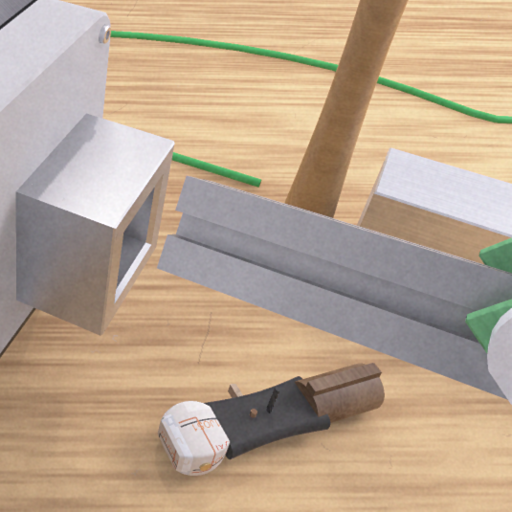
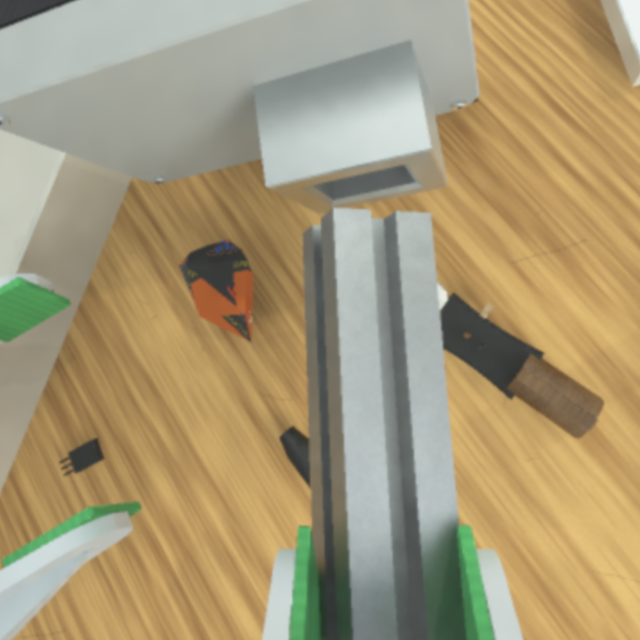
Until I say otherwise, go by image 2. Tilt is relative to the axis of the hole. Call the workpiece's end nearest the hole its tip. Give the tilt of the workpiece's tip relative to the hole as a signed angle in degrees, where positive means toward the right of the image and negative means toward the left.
+5°
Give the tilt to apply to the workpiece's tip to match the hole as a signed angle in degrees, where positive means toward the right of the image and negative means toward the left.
-5°
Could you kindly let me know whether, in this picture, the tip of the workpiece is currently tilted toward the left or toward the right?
The tip is tilted toward the right.
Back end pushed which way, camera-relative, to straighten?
Away from the camera.
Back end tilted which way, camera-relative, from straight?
Toward the camera.
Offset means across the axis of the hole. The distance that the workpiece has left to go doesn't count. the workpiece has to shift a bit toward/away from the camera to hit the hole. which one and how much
away, 9 mm
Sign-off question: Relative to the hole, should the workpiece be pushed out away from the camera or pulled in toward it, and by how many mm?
Out away from the camera, 9 mm
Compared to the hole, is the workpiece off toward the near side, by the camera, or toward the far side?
Toward the near side, 9 mm.
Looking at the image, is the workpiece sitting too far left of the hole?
Yes
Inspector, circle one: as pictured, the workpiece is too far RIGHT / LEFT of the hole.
Left
